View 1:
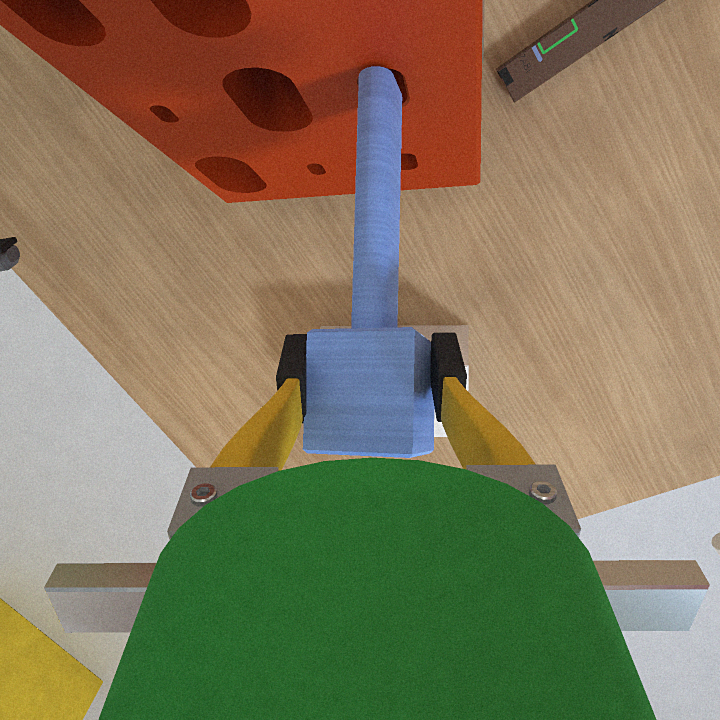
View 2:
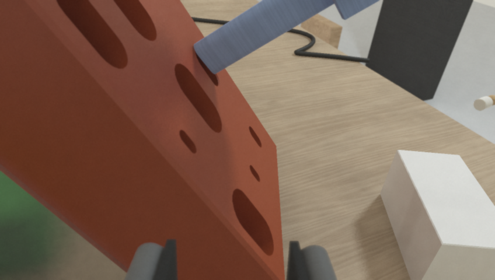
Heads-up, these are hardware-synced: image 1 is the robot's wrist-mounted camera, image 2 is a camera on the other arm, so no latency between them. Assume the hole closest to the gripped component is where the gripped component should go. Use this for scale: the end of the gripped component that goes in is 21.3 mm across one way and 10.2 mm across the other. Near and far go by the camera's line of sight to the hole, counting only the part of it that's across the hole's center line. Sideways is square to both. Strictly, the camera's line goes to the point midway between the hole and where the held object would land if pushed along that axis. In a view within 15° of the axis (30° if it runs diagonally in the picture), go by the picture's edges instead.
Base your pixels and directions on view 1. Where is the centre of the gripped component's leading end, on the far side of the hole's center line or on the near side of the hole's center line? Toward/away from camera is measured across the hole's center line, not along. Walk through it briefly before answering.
View 1: tip at (381, 87), hole at (384, 91)
View 2: tip at (205, 59), hole at (208, 68)
Let g be the gap along the axis, d the offset away from view 1's camera, and s the offset to the right in view 1
s ≈ -0.9 mm
In view 1 it looks -1.1 mm out along the axis: 0.88 g + 0.47 d = -1.1
In view 2 it looks -5.3 mm across the axis (down is positive): 0.99 d - 0.15 s = -5.3
Solving: g = 1.7 mm, d = -5.5 mm
Final answer: near side
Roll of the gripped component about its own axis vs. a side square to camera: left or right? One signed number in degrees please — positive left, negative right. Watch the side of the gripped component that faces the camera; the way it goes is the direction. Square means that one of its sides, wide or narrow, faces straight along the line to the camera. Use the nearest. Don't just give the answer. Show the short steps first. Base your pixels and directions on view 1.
Across its tip, its midline runs from (364, 89) to (397, 84)
Square to the camera, that would run from (364, 86) to (398, 87)
So it's rolled about 16° left
Final answer: 16
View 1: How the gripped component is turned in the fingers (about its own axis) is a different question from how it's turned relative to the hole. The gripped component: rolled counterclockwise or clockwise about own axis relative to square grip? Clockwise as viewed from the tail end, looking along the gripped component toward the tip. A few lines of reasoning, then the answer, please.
Across its tip, its midline runs from (364, 89) to (397, 84)
Square in the fingers, that would run from (364, 86) to (398, 87)
So it's rolled about 16° counterclockwise
Final answer: counterclockwise
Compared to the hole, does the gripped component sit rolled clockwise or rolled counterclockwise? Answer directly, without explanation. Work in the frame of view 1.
counterclockwise
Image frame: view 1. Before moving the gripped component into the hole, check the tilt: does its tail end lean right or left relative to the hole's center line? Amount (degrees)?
left, 2 degrees
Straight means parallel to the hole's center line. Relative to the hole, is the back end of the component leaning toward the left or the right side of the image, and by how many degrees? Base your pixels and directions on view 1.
Toward the left side, 2 degrees
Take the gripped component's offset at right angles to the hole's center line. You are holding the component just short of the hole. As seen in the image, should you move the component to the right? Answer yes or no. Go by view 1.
Yes
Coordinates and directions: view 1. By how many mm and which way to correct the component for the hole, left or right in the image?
0.9 mm right
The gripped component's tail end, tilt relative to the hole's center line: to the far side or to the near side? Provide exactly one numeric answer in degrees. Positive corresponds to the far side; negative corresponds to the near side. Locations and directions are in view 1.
-2
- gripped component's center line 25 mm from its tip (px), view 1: (379, 166)
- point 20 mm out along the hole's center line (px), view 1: (384, 153)
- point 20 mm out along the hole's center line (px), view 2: (237, 52)
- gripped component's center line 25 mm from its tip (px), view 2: (241, 36)
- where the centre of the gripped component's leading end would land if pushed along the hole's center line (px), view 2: (202, 60)
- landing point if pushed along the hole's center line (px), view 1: (381, 81)
